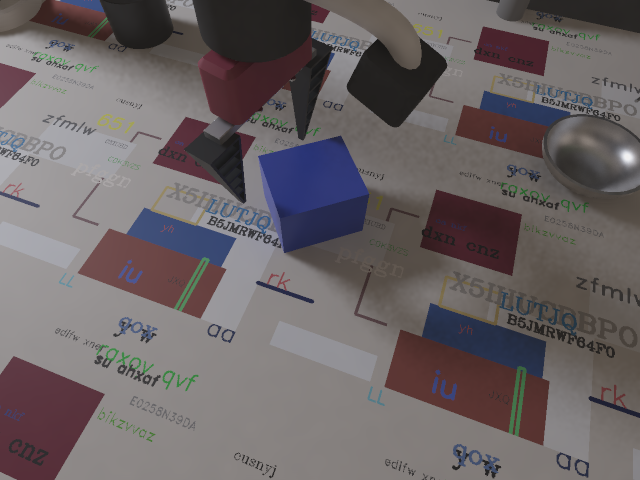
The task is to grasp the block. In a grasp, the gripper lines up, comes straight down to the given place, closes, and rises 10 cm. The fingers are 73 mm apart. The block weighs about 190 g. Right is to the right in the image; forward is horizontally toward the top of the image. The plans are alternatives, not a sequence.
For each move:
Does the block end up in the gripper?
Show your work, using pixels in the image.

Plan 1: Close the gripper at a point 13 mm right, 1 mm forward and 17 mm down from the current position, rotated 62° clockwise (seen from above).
Open fingertips: (247, 177) and (336, 185)
Their height above the table: 22 mm
Way in: a finger hits the block at (342, 160).
Answer: No

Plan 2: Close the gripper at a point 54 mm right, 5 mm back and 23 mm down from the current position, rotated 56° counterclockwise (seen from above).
Open fingertips: (324, 159) and (359, 226)
Their height above the table: 17 mm
Way in: clear.
The fingers overlap it by 35 mm from their tips.
Width at the pads: 59 mm
Once gripped, the pads press on it head-on.
Weight: about 190 g
Center of mass: (312, 194), 26 mm horizontally from the middle of where it's gripped
The pads can hold that.
Answer: Yes

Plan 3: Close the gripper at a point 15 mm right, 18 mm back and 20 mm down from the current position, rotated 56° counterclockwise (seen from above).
Open fingertips: (278, 169) and (310, 238)
Their height above the table: 20 mm
Way in: clear.
The fingers overlap it by 31 mm from their tips.
Width at the pads: 59 mm
Once gripped, the pads press on it head-on.
Weight: about 190 g
Center of mass: (312, 194), 15 mm horizontally from the middle of where it's gripped
The pads can hold that.
Answer: Yes
